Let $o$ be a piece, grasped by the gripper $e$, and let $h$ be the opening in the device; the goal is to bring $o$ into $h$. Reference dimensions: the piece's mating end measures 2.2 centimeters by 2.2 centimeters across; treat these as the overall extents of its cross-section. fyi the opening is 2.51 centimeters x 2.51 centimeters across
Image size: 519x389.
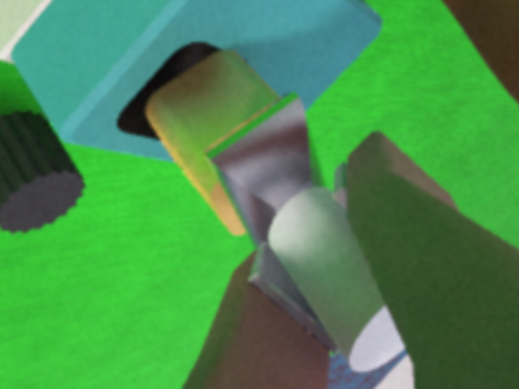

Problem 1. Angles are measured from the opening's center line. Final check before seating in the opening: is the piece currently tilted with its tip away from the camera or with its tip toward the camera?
It is tilted with its tip 7° away from the camera.
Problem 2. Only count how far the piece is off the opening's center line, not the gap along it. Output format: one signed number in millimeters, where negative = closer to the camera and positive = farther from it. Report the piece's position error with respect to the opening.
3
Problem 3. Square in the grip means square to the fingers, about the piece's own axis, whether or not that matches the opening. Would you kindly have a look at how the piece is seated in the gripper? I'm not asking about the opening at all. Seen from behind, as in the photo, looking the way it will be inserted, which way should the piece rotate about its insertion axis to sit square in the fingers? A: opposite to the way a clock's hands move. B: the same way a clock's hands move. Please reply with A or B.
A
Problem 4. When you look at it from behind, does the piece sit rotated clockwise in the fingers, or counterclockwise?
clockwise
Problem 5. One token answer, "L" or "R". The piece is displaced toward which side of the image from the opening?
R
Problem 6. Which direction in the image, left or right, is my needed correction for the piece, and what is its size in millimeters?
Left, 2 mm
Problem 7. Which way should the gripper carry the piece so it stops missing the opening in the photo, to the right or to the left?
It should carry it to the left.
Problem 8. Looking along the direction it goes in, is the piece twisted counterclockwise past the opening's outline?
No.
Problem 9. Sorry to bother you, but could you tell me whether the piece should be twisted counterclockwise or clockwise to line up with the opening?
Counterclockwise
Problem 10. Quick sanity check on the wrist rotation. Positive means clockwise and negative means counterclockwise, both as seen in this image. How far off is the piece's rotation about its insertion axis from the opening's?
28°
